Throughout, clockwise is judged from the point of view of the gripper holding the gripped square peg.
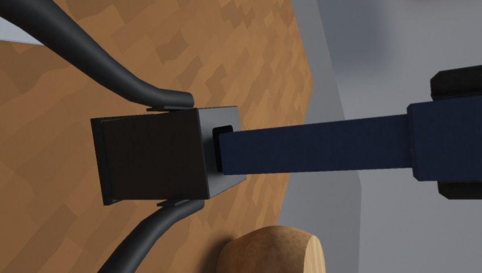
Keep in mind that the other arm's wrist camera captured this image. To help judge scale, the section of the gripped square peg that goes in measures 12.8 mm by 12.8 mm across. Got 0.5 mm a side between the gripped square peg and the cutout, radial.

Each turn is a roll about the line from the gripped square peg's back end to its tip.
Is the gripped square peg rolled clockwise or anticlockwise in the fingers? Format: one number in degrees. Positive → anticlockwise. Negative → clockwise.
-12
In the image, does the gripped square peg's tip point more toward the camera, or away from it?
away
